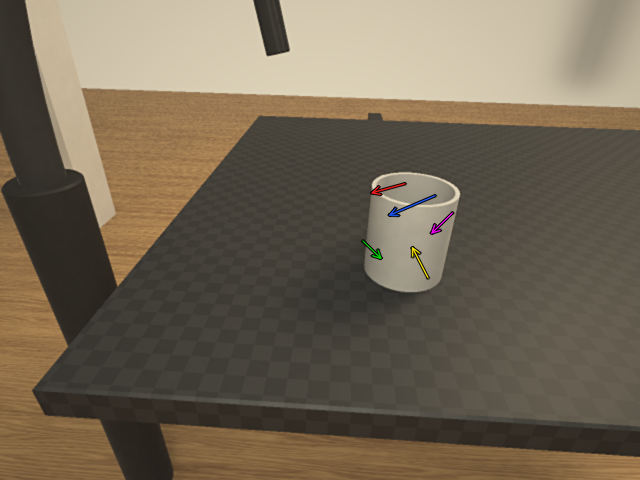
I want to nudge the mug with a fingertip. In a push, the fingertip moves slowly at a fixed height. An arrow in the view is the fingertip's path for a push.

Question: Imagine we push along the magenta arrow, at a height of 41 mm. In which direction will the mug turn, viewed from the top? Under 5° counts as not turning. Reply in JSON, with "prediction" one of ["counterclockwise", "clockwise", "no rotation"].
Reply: {"prediction": "clockwise"}
